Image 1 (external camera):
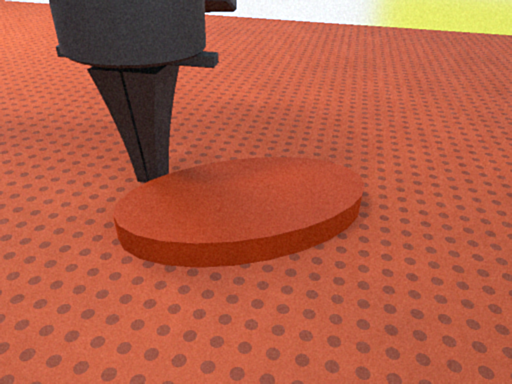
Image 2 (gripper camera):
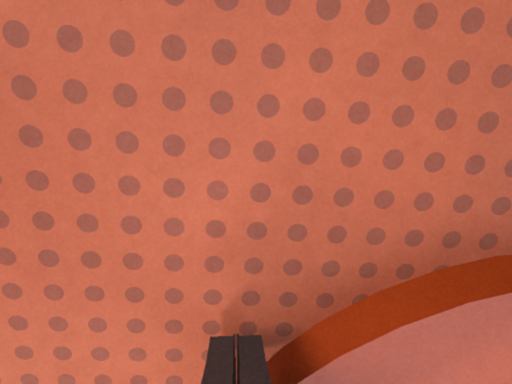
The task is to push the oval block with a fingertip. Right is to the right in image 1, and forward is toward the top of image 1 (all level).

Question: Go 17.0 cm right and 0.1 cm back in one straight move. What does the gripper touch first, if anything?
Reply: The oval block
